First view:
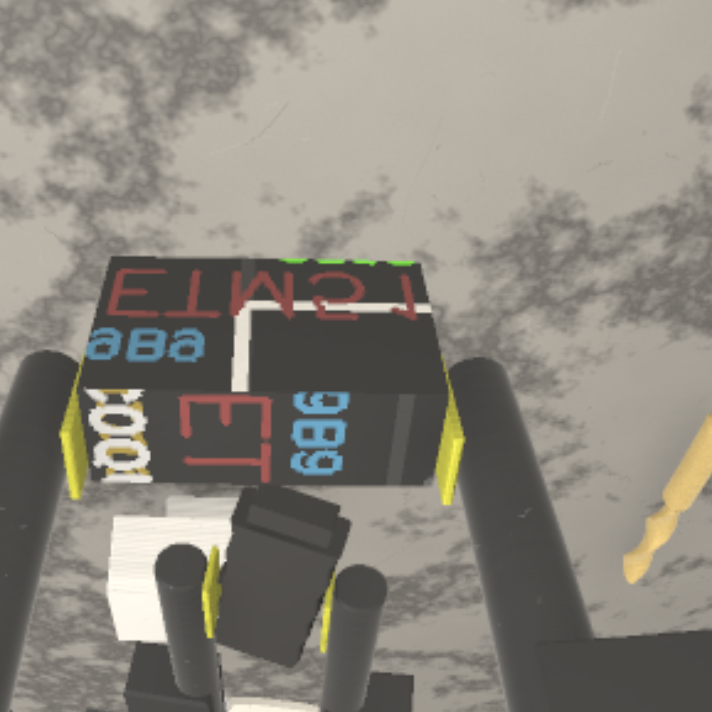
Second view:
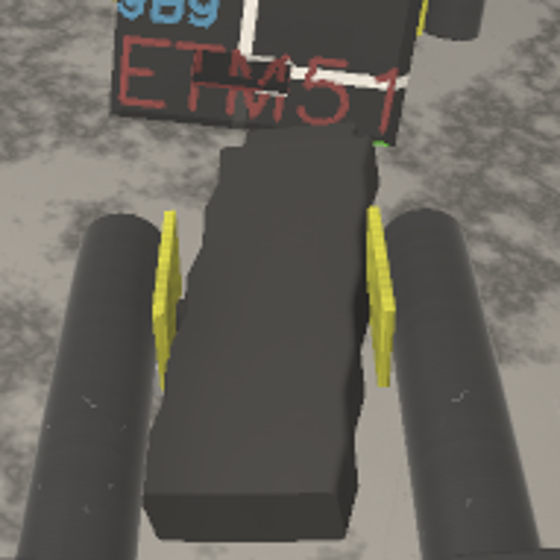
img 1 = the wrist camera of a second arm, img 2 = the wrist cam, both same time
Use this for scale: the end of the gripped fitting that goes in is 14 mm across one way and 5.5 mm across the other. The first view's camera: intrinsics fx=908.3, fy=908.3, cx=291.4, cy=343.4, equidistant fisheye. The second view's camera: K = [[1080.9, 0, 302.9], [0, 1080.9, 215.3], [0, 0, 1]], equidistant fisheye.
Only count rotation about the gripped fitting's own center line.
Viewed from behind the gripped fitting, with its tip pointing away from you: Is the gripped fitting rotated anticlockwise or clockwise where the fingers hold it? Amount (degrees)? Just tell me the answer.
9.5° anticlockwise

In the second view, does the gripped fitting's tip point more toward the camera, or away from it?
away
